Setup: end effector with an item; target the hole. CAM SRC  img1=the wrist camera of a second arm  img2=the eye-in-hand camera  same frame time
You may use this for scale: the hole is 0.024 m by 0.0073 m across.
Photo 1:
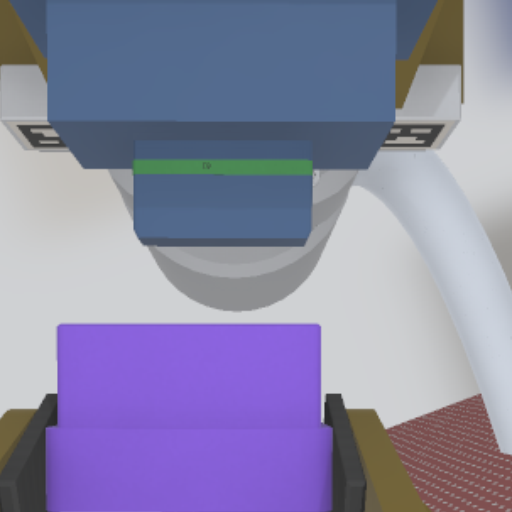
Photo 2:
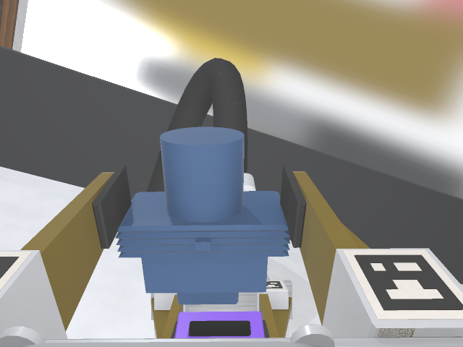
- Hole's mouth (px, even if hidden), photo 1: (192, 328)
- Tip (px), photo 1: (223, 242)
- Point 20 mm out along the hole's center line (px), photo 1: (192, 182)
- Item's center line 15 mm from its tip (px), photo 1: (223, 127)
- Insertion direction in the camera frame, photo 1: [0.00, 1.00, 0.04]
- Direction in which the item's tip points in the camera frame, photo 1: [0.00, 1.00, 0.04]
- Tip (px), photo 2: (208, 298)
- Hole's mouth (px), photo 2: (219, 328)
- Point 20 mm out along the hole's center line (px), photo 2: (219, 287)
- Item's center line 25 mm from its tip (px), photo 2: (206, 244)
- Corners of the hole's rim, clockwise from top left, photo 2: (189, 320), (249, 320), (251, 335), (187, 336)
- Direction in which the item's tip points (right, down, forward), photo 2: [0.01, 0.92, 0.39]
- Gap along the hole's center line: 1.1 cm
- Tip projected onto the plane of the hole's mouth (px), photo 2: (209, 319)
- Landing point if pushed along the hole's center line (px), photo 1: (223, 325)
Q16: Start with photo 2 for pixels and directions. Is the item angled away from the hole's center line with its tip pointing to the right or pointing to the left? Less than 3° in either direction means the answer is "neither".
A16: neither
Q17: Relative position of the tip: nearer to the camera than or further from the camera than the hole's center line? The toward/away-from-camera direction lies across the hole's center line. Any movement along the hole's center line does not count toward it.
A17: Further
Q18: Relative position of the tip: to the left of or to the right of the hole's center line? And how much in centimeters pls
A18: Left, 0.4 cm
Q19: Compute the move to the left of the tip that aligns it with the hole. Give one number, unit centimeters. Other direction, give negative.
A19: -0.4
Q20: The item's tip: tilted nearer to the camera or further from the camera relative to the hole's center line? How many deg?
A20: 0°
